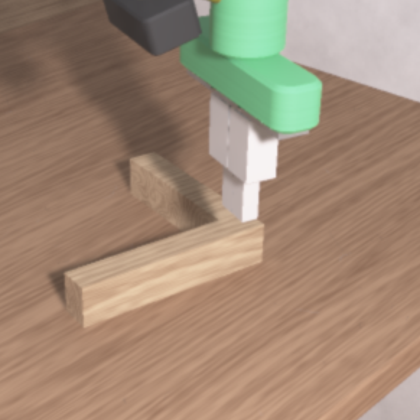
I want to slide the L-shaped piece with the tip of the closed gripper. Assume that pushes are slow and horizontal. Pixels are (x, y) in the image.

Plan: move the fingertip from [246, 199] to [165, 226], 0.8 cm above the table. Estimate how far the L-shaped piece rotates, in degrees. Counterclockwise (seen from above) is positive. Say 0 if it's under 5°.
9

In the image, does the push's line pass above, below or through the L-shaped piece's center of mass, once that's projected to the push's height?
Above it

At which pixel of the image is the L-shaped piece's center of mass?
[175, 236]

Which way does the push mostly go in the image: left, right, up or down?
left
